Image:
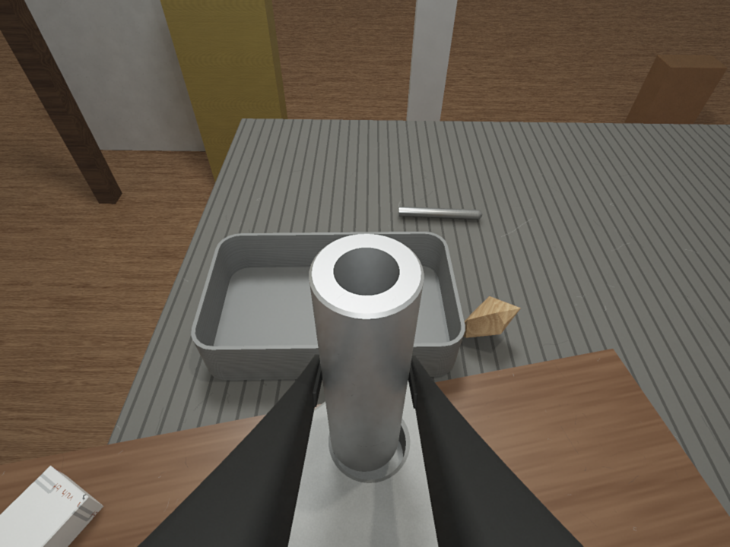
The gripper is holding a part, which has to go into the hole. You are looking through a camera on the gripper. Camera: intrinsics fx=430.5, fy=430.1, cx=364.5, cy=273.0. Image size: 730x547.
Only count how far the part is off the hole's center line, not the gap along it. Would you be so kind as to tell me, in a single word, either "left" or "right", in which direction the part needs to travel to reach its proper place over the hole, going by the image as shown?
right

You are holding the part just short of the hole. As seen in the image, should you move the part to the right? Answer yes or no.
Yes

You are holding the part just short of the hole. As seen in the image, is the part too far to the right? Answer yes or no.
No
